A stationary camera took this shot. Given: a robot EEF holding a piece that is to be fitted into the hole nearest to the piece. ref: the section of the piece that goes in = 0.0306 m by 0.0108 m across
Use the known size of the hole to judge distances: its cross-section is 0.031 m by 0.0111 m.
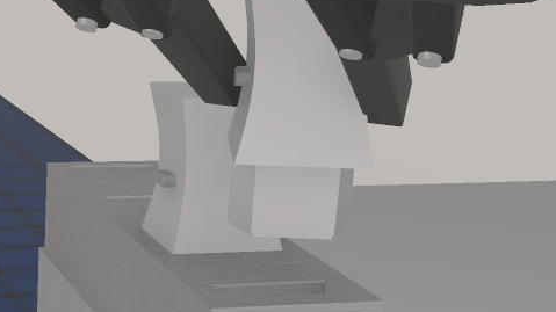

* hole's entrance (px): [277, 288]
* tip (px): [289, 231]
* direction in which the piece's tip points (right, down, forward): [-0.03, 0.93, 0.37]
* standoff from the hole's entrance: 15 mm
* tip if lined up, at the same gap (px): [282, 232]
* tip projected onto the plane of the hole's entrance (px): [284, 288]
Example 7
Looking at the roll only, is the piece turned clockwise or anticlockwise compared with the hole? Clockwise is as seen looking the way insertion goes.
clockwise
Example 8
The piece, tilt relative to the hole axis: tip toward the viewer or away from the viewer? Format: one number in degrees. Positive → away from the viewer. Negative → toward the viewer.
3
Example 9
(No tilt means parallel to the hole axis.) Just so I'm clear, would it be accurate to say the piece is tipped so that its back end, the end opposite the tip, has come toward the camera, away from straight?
Yes
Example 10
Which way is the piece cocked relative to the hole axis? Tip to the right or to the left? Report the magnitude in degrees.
0°
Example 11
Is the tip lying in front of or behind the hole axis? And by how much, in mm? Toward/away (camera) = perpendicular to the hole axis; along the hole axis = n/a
behind, 1 mm
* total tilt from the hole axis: 3°
